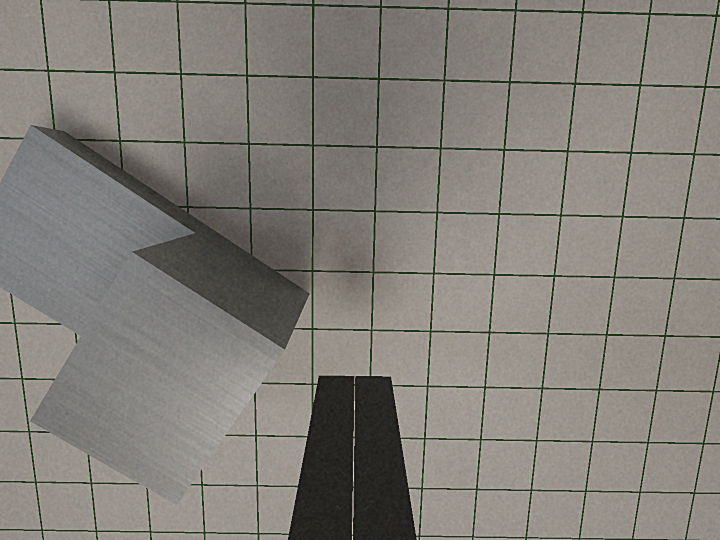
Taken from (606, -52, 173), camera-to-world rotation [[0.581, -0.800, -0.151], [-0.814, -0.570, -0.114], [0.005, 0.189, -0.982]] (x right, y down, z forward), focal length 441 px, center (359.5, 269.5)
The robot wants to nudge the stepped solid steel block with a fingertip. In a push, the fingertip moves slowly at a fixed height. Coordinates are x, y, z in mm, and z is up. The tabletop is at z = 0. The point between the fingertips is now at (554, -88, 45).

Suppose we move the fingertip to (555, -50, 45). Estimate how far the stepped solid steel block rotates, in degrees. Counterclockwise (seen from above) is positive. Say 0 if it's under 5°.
14

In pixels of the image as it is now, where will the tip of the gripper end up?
(254, 320)

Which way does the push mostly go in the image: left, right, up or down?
left

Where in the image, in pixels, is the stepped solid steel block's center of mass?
(164, 314)

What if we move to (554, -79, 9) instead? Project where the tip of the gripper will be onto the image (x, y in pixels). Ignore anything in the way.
(336, 336)

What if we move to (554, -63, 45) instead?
(288, 347)

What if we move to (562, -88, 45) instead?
(368, 372)

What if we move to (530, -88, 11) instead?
(319, 399)

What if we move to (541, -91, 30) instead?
(340, 405)

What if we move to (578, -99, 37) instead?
(425, 343)

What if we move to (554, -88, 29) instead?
(354, 371)
